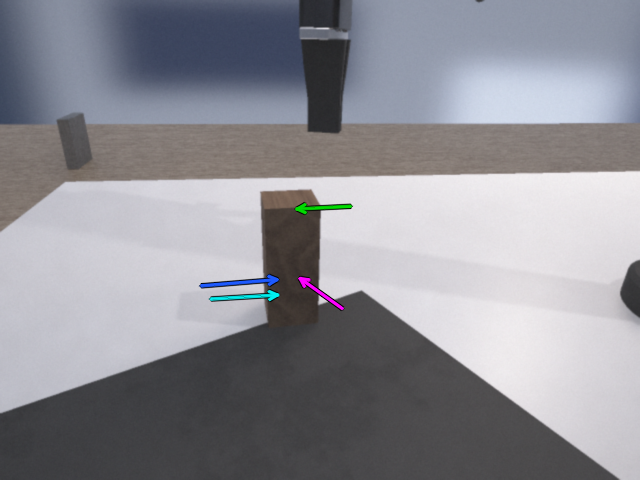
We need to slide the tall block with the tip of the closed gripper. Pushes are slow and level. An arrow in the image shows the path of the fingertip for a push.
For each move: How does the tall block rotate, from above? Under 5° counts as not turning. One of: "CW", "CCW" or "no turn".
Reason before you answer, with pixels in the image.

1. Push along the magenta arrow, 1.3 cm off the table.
Center of mass: [289, 258]
Path: [342, 308] to [300, 278]
Looking along the push, its line passes 1.5 cm right of the center of mass.
Pushing on the right turns it counterclockwise.
Answer: CCW
